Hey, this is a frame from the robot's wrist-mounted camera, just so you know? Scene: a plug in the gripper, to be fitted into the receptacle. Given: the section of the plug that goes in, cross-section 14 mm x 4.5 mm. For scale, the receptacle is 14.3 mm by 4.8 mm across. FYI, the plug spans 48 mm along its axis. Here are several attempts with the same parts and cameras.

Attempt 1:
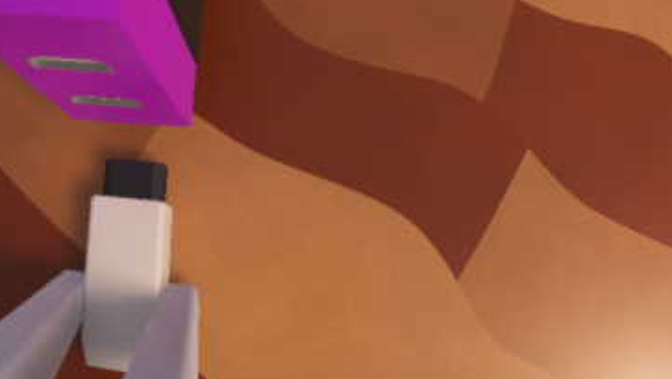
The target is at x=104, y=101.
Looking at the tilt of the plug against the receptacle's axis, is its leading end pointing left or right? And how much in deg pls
0 degrees
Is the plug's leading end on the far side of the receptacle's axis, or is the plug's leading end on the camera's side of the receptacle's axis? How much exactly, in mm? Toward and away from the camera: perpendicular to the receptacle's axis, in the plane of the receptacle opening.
far side, 20.2 mm
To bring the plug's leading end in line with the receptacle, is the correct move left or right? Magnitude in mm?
left, 8.0 mm
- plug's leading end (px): x=135, y=162
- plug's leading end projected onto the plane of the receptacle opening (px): x=139, y=130
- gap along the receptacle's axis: 7.7 mm

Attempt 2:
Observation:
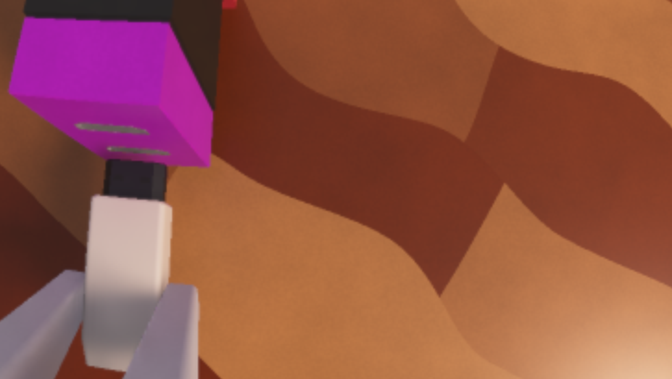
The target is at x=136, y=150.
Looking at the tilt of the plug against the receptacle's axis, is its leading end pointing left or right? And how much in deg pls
0 degrees
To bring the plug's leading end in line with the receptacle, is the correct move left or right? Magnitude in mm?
0.0 mm
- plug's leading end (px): x=135, y=162
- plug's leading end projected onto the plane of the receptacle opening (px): x=136, y=150
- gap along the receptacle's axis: 2.7 mm

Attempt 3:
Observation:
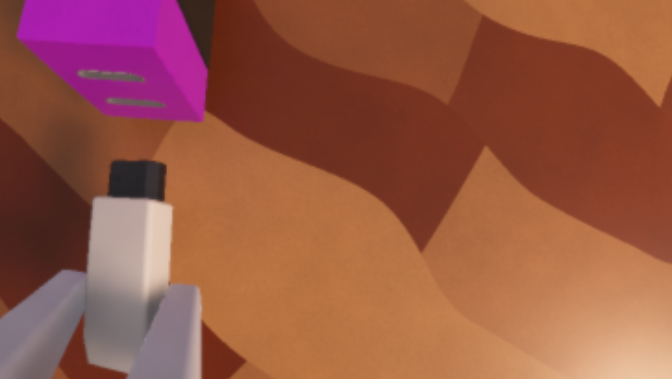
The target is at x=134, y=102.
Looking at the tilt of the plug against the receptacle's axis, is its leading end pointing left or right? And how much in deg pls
0 degrees
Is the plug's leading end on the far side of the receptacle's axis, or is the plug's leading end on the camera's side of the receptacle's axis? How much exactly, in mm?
camera's side, 4.8 mm
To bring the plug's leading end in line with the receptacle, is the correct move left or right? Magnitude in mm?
left, 1.9 mm
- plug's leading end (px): x=135, y=162
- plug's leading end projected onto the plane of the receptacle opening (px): x=142, y=98
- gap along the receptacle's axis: 15.3 mm

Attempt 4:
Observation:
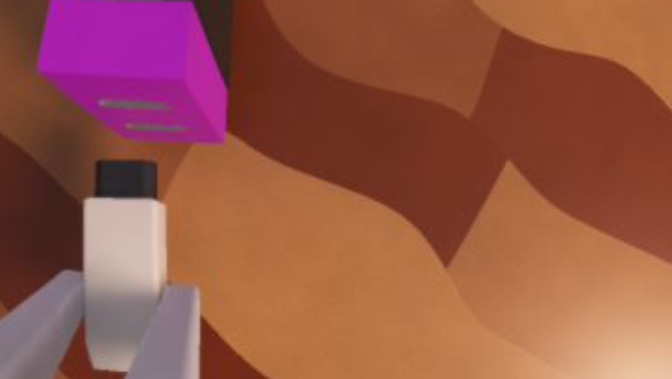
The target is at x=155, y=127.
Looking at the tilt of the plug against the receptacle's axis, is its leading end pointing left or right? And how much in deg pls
left, 4 degrees
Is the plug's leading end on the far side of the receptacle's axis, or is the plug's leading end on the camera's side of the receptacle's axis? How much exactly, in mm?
camera's side, 2.4 mm
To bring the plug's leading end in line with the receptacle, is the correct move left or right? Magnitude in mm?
right, 6.2 mm
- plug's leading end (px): x=125, y=161
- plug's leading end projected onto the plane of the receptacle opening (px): x=129, y=121
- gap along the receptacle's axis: 9.4 mm

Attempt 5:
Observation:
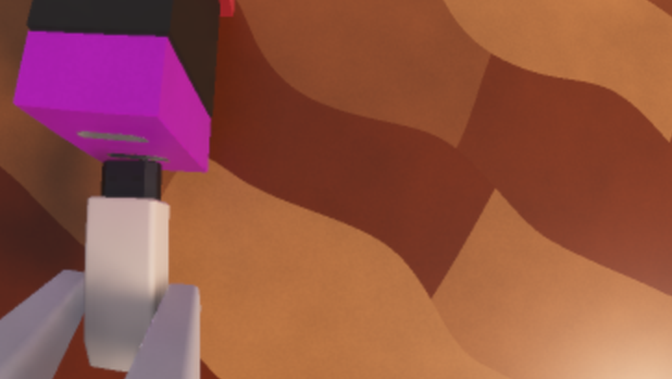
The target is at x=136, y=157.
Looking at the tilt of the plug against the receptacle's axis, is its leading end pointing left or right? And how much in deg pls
left, 2 degrees
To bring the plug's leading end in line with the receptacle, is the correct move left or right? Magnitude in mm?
right, 1.4 mm
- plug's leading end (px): x=130, y=161
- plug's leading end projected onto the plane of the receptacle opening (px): x=131, y=152
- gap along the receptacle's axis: 2.1 mm

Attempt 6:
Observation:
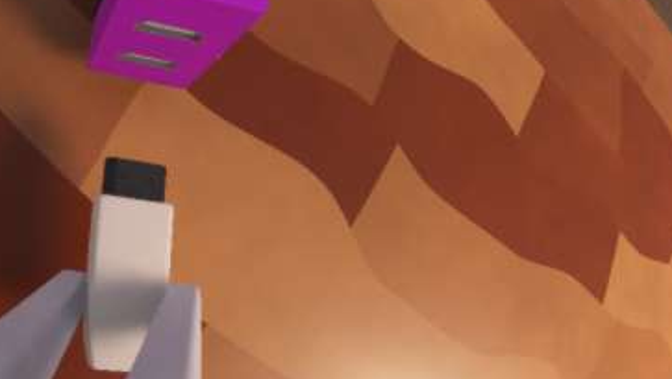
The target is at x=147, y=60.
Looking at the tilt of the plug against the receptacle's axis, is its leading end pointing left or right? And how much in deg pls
0 degrees
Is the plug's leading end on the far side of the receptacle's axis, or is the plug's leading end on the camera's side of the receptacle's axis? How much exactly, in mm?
far side, 0.1 mm
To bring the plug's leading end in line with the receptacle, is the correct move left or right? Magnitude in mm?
0.0 mm
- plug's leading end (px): x=136, y=162
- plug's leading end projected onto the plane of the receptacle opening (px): x=147, y=61
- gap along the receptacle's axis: 25.0 mm

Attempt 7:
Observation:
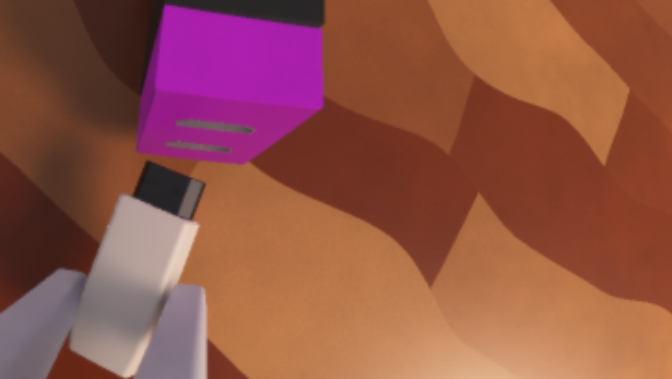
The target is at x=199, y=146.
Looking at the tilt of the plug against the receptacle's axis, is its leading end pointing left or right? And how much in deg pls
right, 17 degrees
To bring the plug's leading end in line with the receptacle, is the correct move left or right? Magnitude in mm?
right, 5.0 mm
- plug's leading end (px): x=174, y=171
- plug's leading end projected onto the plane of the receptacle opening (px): x=176, y=144
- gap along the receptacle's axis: 6.0 mm

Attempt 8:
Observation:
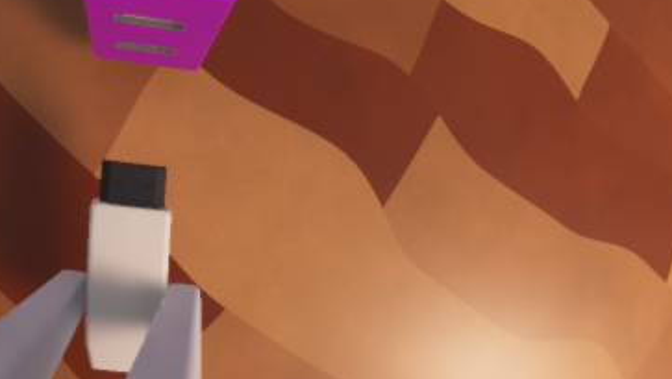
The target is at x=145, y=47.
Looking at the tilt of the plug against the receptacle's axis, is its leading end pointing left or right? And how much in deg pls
0 degrees
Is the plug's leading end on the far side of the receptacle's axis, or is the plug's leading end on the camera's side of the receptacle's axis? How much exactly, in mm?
camera's side, 5.9 mm
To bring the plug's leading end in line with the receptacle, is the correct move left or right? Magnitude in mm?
left, 0.3 mm
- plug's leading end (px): x=134, y=164
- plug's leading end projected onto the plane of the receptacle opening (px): x=147, y=41
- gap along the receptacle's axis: 27.9 mm
